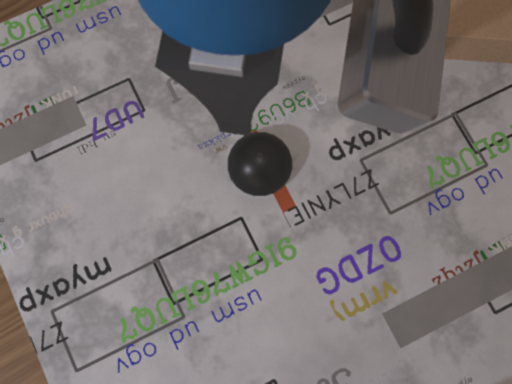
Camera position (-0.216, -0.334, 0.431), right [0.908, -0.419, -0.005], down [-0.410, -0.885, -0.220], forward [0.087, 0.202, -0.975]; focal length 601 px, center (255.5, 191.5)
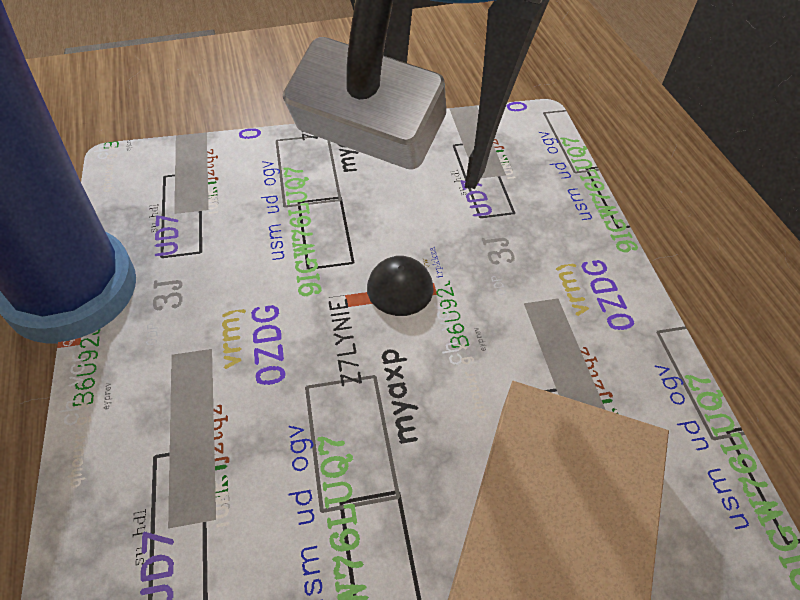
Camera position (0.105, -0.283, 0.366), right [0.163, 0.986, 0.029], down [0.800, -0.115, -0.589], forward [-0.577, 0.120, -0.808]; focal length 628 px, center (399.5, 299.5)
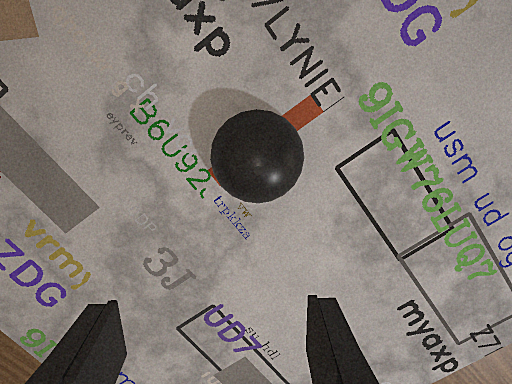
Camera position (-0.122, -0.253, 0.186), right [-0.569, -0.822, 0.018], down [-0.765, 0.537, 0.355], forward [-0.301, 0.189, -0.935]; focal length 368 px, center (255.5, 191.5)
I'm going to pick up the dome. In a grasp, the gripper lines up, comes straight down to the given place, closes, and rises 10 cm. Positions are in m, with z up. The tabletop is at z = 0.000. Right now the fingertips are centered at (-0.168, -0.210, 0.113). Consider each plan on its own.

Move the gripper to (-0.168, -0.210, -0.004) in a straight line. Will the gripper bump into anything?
Yes.

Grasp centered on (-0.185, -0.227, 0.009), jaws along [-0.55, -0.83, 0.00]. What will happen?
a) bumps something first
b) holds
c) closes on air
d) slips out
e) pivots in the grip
a
